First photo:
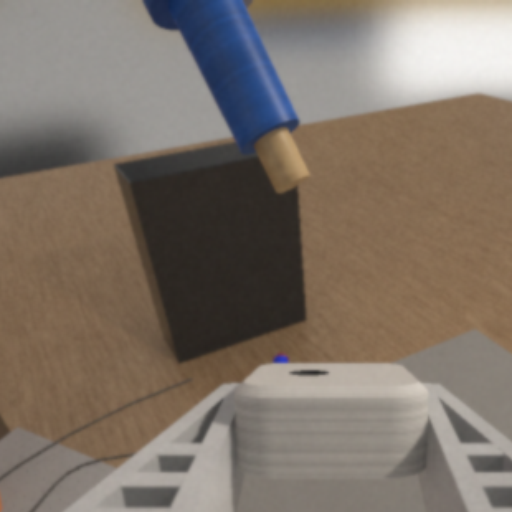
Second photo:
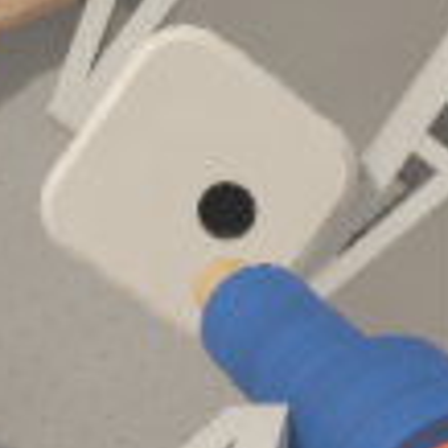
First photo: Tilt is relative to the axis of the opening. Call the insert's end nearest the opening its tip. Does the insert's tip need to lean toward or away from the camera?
It needs to lean toward the camera.
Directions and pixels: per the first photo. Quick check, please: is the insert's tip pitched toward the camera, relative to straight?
No
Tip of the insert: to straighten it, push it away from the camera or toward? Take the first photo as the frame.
Toward
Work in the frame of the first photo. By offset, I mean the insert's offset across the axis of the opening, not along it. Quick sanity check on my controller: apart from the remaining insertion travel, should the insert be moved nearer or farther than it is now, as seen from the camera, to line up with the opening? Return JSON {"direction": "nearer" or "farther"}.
{"direction": "nearer"}
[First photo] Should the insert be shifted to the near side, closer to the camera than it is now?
Yes
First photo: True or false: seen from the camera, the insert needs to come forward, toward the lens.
True
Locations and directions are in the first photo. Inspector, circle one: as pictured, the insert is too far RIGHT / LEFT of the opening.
Left
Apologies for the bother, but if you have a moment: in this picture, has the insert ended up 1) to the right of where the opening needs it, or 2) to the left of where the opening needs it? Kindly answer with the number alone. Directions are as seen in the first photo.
2
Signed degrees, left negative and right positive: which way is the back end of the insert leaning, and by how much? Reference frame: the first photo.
-27°
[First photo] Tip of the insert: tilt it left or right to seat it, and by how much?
Left by 27°
